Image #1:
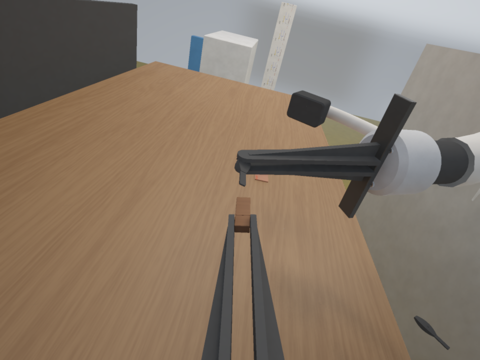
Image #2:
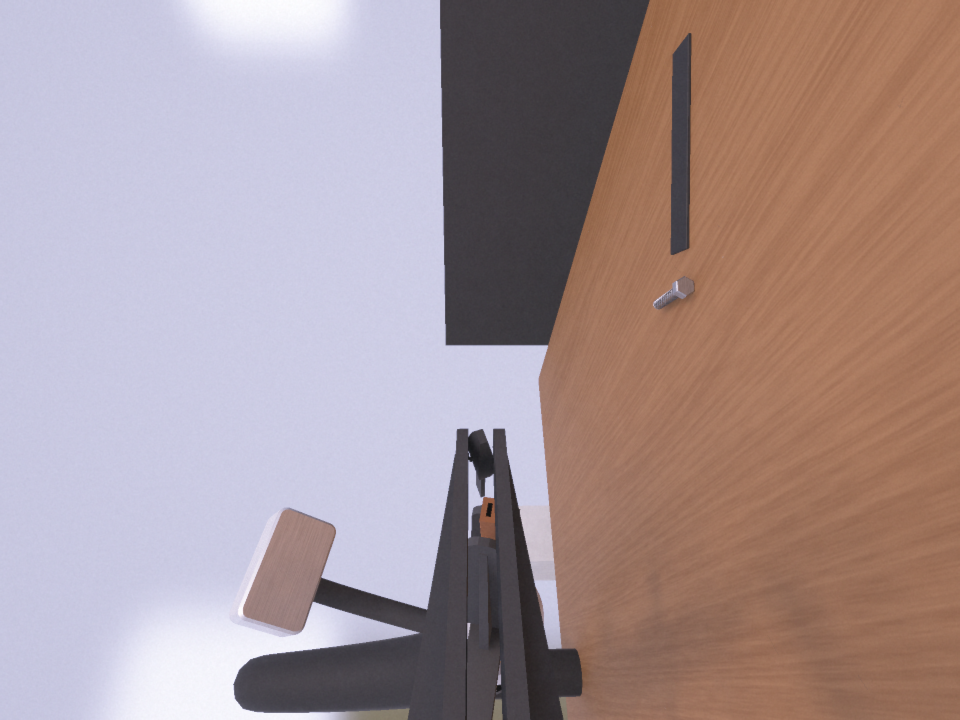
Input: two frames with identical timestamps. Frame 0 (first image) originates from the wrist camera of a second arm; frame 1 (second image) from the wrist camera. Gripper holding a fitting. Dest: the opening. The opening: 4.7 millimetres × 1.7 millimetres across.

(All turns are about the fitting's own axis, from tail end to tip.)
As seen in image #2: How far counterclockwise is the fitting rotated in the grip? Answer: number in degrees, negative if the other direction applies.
18

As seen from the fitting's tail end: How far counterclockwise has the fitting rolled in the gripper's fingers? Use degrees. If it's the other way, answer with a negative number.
18

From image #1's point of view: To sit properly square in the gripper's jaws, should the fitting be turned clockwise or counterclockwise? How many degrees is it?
18 deg counterclockwise

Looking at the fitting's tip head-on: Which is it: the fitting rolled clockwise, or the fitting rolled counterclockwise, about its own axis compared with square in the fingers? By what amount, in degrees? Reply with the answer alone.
18 deg clockwise
